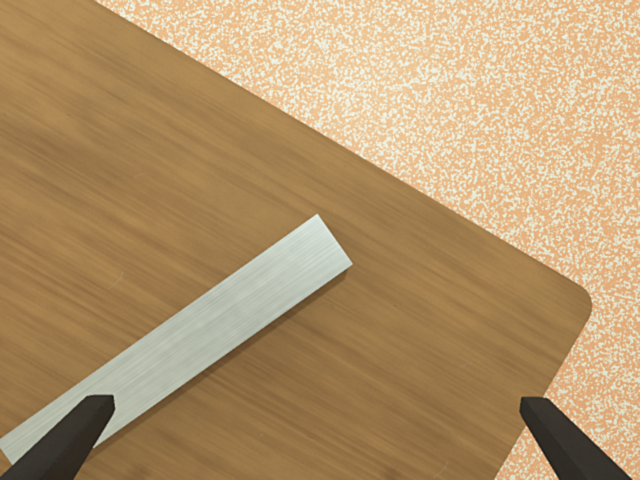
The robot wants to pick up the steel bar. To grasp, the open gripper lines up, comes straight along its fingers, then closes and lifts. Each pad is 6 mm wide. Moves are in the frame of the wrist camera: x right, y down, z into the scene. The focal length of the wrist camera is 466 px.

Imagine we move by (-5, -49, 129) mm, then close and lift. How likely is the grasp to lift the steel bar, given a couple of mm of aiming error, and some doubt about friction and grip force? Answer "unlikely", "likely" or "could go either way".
unlikely
